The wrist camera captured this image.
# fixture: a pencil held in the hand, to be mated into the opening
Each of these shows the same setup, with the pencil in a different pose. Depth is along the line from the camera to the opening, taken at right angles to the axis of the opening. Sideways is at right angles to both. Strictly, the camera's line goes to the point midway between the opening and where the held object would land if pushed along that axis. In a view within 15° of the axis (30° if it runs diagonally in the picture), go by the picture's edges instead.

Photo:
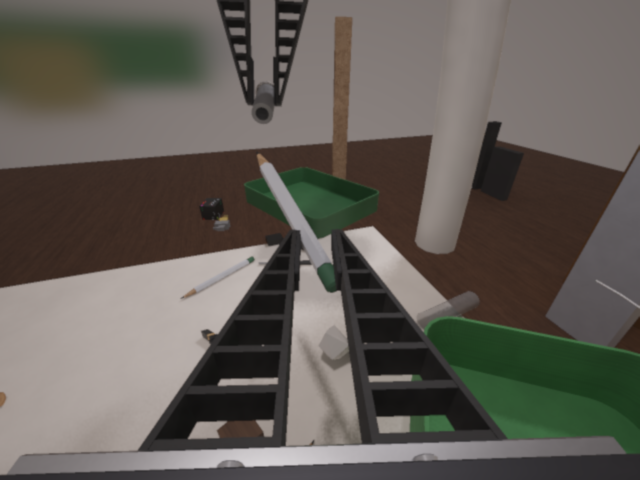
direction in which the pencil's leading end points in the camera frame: [-0.42, -0.69, 0.59]

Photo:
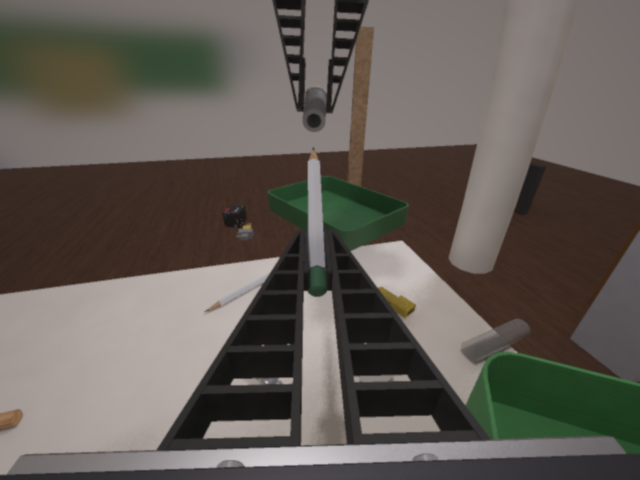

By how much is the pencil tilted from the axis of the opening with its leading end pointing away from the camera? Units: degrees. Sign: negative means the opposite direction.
-1
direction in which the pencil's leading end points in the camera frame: [-0.03, -0.75, 0.67]

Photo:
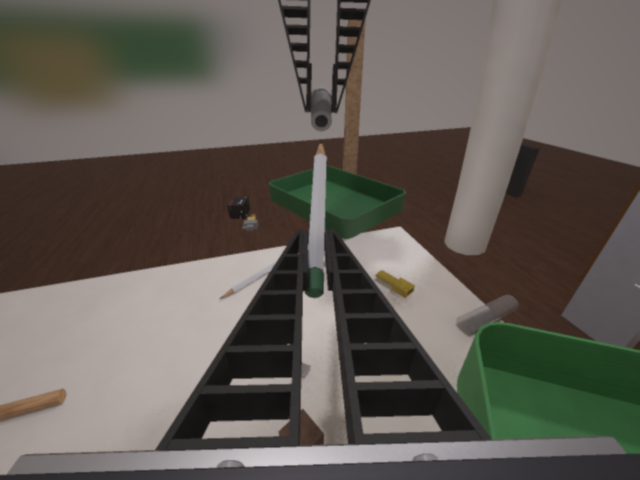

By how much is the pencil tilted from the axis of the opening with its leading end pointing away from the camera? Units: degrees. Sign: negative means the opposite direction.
-2
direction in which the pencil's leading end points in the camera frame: [0.03, -0.78, 0.62]

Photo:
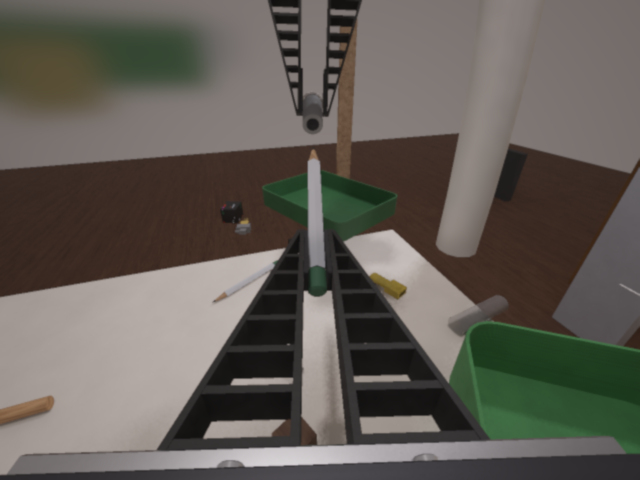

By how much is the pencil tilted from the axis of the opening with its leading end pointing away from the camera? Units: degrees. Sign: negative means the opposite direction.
0
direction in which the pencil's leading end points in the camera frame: [-0.03, -0.75, 0.67]

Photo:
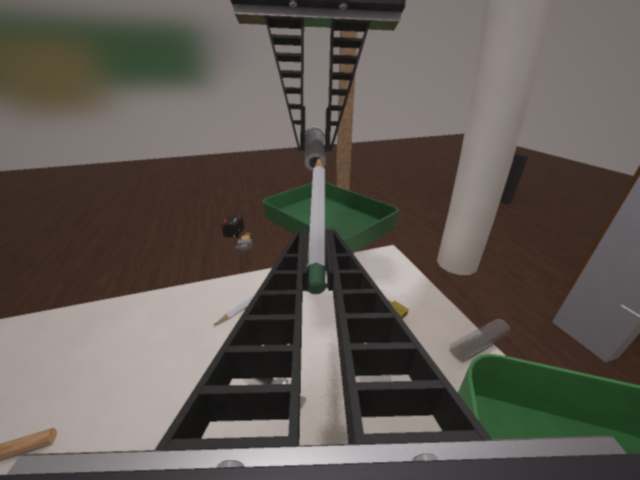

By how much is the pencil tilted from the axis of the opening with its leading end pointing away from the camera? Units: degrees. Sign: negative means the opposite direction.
5
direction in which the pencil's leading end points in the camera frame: [0.02, -0.69, 0.73]

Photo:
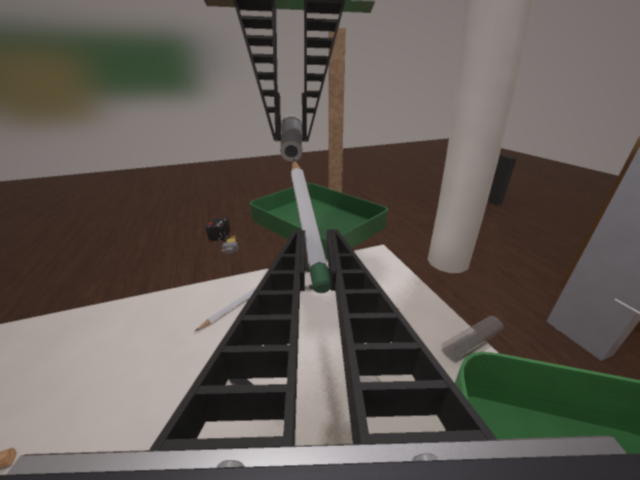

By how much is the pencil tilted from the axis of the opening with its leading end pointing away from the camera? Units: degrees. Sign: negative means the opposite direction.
5
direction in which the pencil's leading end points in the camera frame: [-0.17, -0.67, 0.73]

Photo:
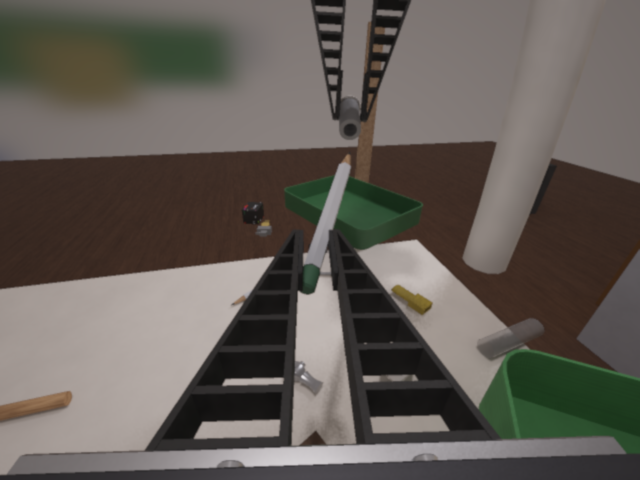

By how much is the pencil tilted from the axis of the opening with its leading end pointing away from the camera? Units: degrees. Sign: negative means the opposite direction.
3
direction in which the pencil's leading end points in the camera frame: [0.24, -0.71, 0.67]

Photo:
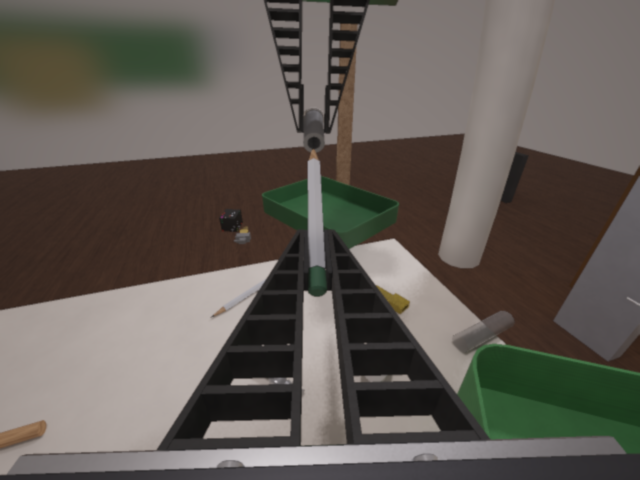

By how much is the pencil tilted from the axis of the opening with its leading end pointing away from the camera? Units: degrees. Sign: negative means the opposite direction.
0
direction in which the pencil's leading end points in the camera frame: [-0.03, -0.75, 0.67]
